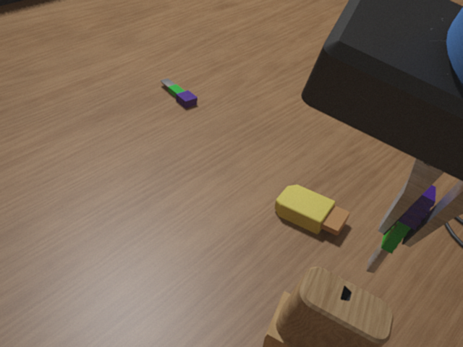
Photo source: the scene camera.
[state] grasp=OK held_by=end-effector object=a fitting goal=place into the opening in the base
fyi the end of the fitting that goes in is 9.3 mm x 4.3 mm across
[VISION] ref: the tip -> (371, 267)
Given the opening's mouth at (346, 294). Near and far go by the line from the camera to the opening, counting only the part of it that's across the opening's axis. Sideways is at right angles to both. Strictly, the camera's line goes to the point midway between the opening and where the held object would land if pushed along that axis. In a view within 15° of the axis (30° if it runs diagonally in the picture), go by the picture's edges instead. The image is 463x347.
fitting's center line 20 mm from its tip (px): (392, 238)
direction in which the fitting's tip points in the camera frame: [-0.34, 0.77, 0.54]
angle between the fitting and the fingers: 21°
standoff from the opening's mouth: 27.6 mm
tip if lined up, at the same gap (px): (371, 263)
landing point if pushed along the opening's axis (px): (345, 298)
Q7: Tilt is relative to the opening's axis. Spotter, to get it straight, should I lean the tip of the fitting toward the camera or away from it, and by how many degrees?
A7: Away from the camera, 9°
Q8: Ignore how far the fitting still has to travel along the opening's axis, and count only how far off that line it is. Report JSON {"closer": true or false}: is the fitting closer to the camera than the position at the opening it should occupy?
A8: {"closer": true}
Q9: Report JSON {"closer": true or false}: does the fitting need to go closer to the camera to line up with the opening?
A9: {"closer": false}
